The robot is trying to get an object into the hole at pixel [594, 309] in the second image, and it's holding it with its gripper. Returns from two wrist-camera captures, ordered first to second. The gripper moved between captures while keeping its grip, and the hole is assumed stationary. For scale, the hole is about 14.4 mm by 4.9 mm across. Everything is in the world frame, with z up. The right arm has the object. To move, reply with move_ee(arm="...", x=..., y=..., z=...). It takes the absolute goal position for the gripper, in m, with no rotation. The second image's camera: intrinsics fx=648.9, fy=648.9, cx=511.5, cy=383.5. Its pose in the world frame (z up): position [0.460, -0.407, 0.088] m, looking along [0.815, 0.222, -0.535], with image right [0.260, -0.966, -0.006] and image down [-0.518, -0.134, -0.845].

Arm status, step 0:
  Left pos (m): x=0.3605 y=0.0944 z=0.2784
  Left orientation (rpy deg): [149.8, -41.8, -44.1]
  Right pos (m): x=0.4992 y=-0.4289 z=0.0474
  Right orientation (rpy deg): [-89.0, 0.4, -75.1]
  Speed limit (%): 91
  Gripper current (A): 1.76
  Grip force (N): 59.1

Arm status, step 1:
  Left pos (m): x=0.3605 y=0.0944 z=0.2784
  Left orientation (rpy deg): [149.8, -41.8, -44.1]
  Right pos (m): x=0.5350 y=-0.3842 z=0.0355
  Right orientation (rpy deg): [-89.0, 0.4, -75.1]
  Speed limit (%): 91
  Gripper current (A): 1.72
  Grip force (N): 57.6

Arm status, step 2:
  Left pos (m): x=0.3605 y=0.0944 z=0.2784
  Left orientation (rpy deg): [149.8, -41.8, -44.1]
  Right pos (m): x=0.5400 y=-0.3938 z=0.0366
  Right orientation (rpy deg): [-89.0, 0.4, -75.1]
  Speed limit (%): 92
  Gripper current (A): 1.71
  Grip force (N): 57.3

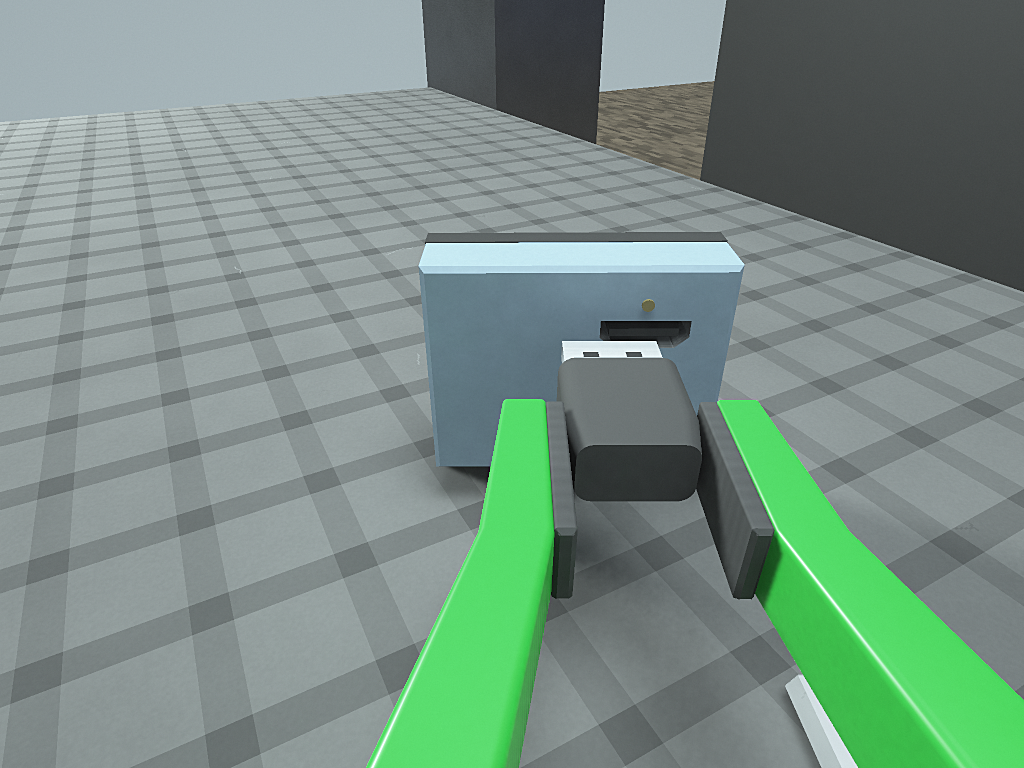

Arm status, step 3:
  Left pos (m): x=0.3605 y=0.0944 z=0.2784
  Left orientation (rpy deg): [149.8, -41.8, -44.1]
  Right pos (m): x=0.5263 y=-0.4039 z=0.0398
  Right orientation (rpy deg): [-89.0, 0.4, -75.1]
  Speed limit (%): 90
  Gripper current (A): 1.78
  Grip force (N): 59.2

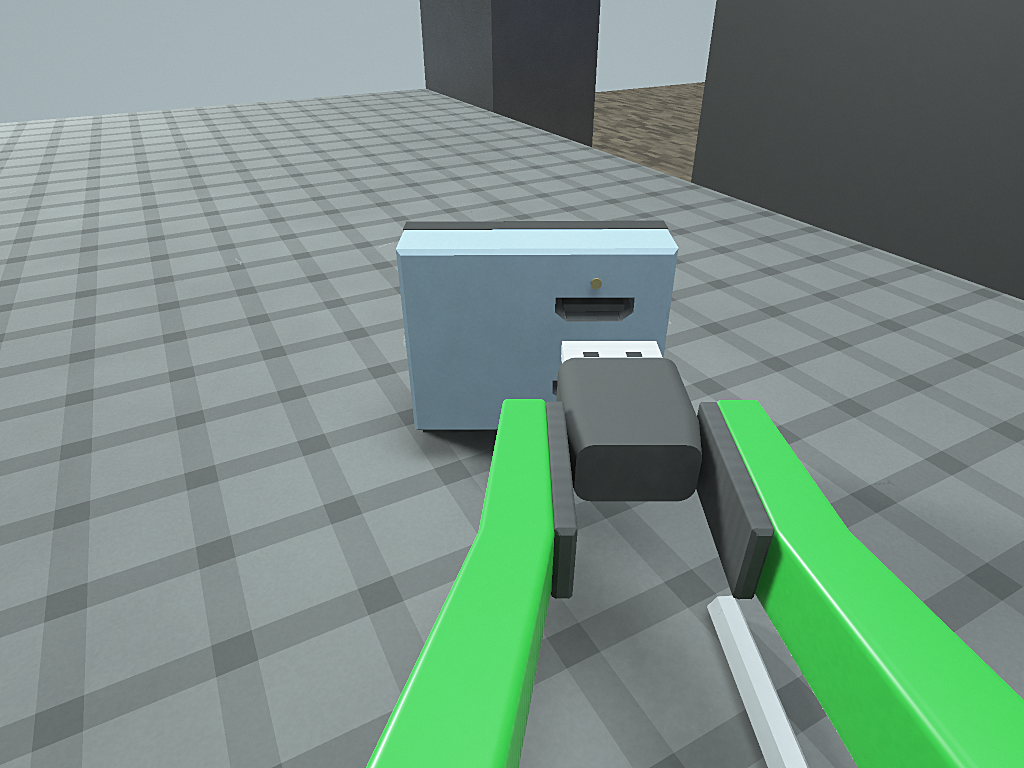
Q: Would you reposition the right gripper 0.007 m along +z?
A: move_ee(arm="right", x=0.5263, y=-0.4039, z=0.0468)
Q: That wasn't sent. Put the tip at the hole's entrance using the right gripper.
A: move_ee(arm="right", x=0.5485, y=-0.3986, z=0.0360)
